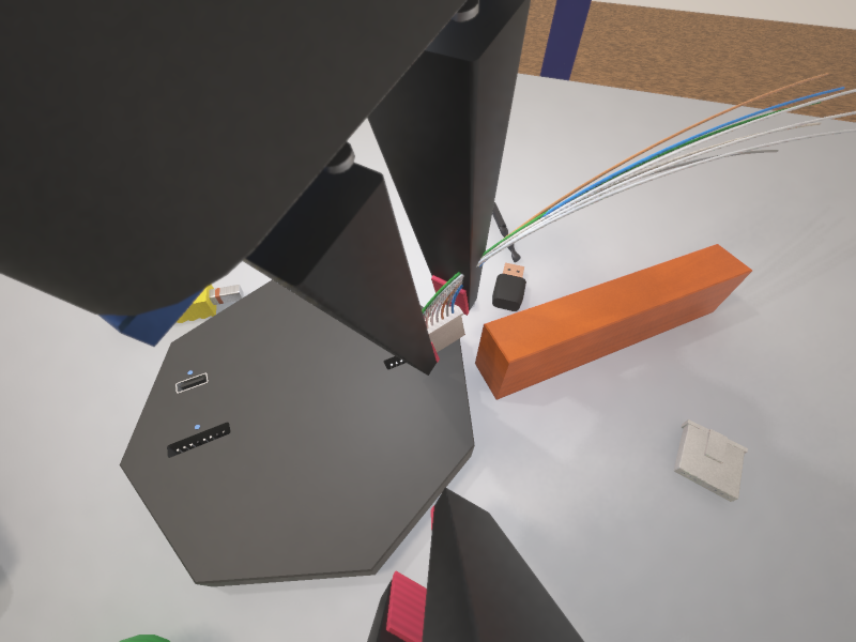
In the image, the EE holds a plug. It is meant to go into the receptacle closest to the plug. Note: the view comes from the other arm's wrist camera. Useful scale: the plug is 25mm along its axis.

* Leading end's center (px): (442, 343)
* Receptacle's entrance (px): (408, 356)
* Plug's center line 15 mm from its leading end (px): (438, 331)
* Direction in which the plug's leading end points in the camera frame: [0.16, 0.39, 0.91]
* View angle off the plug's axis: 21°
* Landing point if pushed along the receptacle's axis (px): (442, 347)

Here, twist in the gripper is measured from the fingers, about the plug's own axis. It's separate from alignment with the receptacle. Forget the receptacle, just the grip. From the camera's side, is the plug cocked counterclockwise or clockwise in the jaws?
clockwise

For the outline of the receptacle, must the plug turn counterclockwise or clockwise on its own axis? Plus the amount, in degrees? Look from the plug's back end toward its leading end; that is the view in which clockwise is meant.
3° clockwise

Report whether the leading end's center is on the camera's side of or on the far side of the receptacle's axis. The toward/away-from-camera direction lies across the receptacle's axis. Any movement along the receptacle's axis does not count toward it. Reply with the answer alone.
Far side

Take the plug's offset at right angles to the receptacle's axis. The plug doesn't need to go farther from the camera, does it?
No, it doesn't.

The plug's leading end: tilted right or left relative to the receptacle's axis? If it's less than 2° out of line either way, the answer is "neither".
Right

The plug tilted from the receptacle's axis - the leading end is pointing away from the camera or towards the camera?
Away

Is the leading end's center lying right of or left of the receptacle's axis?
Right

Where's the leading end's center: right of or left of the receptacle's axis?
Right
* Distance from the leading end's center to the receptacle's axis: 16.9 mm
